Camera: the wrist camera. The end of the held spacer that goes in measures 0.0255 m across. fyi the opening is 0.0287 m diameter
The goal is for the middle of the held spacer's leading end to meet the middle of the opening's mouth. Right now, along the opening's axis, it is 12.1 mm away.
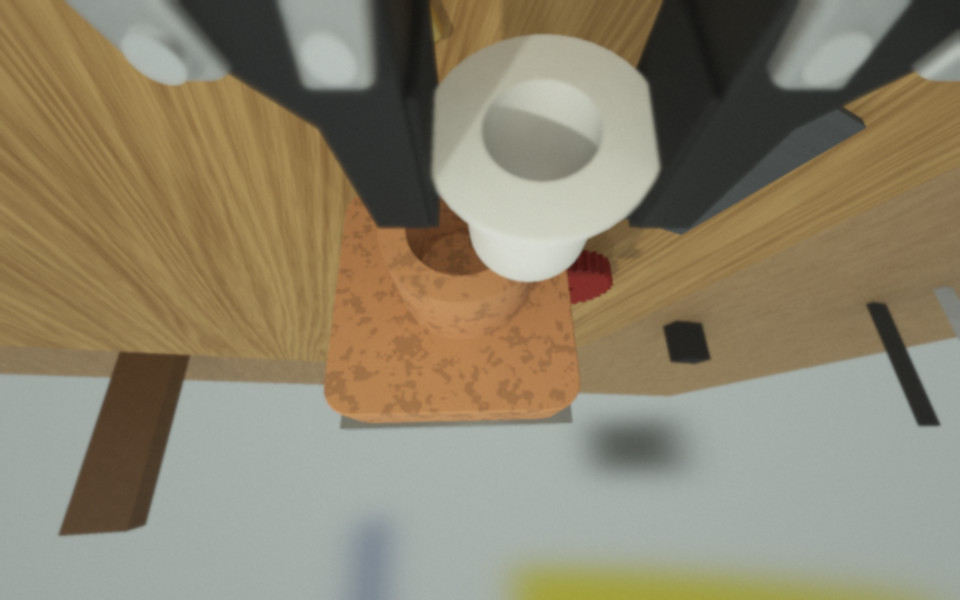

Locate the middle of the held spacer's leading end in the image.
(527, 226)

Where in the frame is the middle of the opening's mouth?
(461, 225)

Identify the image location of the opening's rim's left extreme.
(405, 222)

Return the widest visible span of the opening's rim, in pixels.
112 px

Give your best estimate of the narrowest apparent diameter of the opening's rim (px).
95 px

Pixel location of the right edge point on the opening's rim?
(516, 228)

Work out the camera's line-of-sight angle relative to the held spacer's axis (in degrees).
26 degrees

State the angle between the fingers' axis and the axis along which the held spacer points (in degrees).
8 degrees

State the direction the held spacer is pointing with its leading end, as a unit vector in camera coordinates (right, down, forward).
[0.05, 0.27, 0.96]

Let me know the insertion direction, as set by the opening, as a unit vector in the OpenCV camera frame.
[0.00, 0.38, 0.92]

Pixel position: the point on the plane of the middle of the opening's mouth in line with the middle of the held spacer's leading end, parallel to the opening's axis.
(522, 253)

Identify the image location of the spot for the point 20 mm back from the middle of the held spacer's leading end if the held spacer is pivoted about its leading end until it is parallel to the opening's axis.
(540, 162)

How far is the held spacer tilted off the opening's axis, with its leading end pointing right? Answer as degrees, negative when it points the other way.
3

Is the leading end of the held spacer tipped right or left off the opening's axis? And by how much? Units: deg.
Right, 3 degrees

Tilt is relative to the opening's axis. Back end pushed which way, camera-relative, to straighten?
Away from the camera.

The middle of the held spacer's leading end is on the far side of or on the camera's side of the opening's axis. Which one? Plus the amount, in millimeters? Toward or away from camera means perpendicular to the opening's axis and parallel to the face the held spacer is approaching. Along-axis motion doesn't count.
Camera's side, 7 mm

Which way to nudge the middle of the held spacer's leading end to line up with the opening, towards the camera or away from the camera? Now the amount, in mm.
Away, 7 mm
